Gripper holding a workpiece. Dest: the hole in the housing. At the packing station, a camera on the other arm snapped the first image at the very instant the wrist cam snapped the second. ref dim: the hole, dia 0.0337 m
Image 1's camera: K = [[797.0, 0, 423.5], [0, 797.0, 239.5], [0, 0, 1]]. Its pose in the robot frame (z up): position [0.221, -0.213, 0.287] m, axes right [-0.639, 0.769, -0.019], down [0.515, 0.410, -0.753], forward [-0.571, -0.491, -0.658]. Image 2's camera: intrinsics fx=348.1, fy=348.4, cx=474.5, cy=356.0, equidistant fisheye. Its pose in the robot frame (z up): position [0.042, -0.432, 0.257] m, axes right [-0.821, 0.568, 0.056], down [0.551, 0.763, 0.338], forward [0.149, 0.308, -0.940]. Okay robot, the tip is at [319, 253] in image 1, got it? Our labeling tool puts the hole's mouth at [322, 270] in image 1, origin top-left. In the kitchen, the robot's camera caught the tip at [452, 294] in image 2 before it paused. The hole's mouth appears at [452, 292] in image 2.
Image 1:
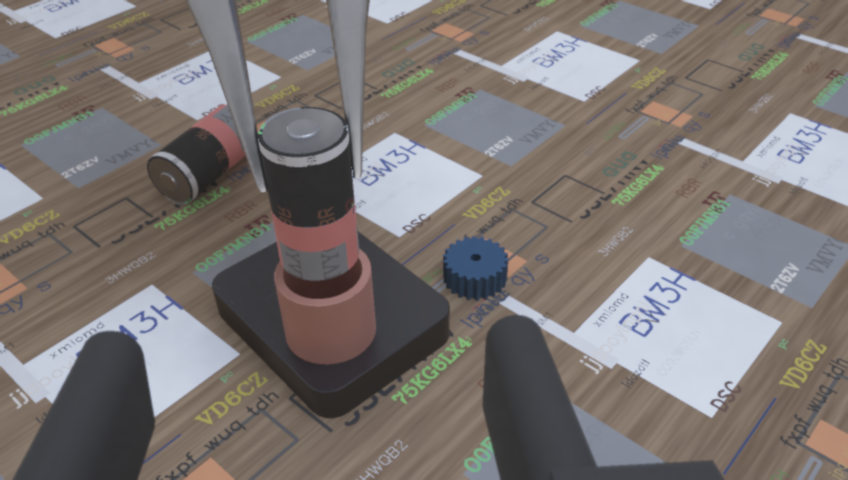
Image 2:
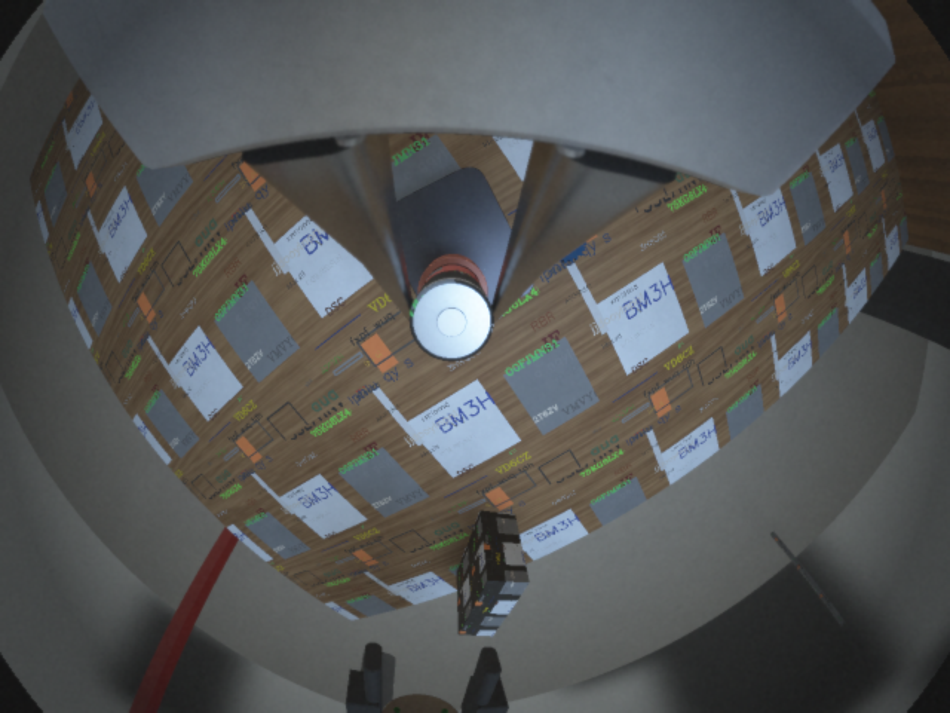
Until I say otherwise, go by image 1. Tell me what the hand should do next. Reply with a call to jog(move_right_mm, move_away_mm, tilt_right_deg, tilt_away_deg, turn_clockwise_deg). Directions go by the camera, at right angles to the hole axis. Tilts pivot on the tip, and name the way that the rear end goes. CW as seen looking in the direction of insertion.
jog(0.2, -0.1, 0, 0, 0)
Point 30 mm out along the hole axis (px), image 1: [315, 216]
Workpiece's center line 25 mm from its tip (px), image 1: [313, 206]
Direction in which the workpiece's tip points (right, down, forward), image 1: [0.01, 0.75, 0.66]
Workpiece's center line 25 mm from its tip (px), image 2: [452, 303]
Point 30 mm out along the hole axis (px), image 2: [452, 301]
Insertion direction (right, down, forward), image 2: [-0.06, -0.34, 0.94]
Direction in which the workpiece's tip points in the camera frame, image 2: [-0.06, -0.34, 0.94]
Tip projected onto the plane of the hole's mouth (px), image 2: [452, 291]
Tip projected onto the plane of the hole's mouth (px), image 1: [322, 270]
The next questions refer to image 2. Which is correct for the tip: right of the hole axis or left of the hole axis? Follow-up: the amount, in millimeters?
0.2 mm left
